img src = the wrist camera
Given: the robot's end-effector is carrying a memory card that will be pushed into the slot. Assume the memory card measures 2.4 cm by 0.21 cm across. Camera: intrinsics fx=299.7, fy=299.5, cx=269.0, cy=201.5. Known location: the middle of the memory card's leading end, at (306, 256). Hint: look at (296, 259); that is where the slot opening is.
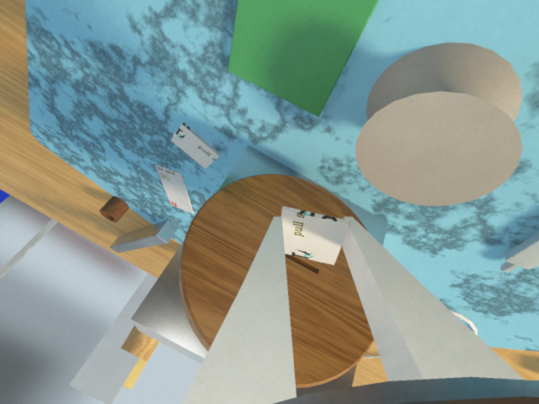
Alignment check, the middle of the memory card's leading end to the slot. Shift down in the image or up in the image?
up
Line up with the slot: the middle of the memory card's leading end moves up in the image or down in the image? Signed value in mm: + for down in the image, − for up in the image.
-2.8
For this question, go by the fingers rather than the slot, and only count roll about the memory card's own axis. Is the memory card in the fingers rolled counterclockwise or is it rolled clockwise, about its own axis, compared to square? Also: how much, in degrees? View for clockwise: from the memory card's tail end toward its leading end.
15.2° clockwise
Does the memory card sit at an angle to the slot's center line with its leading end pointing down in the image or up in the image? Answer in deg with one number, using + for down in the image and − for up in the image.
7.2
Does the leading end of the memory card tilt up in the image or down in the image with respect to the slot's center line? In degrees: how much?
7.2° down
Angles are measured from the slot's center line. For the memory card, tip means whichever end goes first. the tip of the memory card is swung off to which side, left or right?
right
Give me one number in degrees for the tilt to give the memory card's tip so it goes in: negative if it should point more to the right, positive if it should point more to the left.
+16.3°
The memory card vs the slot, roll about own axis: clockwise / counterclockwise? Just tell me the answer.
counterclockwise
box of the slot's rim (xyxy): [272, 245, 319, 274]
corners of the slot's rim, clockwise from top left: (274, 245), (319, 269), (317, 274), (272, 249)
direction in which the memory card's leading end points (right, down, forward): [0.00, 0.60, 0.80]
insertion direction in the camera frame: [-0.28, 0.48, 0.83]
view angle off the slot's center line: 28.4°
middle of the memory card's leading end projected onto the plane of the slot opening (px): (296, 265)
